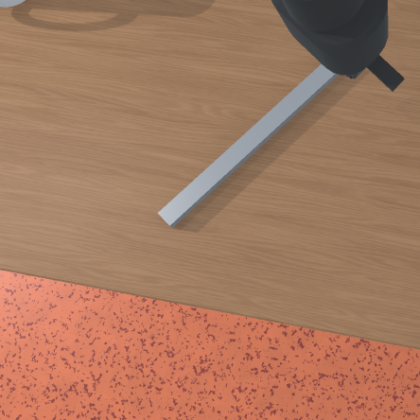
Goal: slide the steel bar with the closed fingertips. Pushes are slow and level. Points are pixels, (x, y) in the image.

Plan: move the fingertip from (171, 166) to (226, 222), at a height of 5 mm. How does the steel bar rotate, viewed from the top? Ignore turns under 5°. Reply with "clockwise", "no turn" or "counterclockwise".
counterclockwise
